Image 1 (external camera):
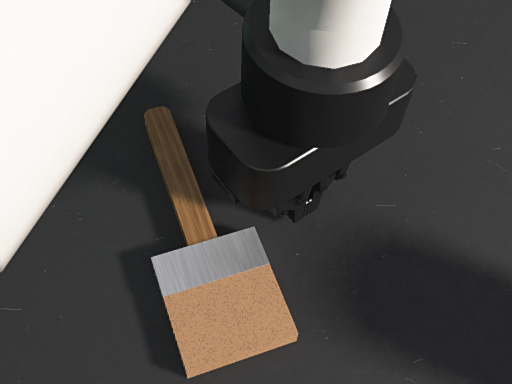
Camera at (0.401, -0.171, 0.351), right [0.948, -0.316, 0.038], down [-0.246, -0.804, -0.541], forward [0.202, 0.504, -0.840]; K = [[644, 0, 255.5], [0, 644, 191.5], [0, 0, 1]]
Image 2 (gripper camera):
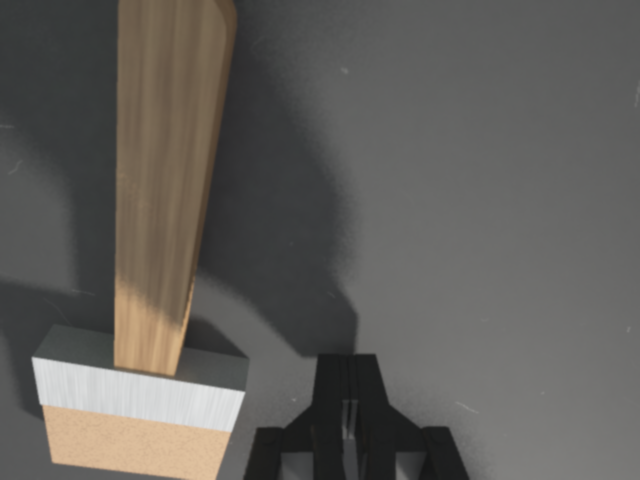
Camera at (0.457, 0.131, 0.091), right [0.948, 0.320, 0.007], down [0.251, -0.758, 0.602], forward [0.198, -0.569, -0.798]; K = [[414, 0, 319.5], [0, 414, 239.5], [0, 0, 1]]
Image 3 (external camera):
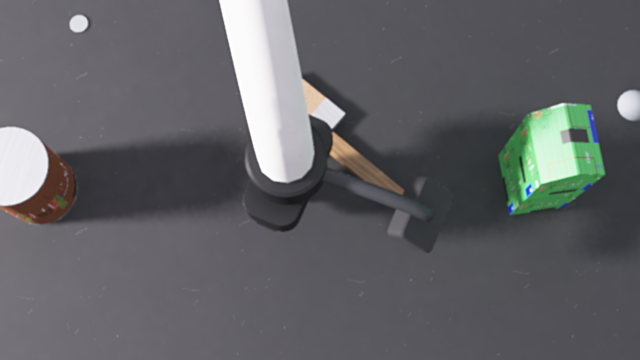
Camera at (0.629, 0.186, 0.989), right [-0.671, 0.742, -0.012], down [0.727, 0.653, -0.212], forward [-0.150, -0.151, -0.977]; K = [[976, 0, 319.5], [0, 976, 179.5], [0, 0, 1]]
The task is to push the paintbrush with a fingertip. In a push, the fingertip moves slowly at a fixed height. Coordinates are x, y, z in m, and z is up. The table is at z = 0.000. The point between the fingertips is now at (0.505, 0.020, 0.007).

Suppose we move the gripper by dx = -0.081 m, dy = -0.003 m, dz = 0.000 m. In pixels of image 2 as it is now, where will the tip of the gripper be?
(91, 328)

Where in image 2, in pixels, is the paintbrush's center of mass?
(149, 365)

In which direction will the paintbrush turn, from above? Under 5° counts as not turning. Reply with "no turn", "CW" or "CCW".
CCW

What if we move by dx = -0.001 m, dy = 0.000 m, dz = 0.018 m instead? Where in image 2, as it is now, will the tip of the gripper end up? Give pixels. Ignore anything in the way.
(344, 422)

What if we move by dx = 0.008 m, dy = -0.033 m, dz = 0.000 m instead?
(333, 425)
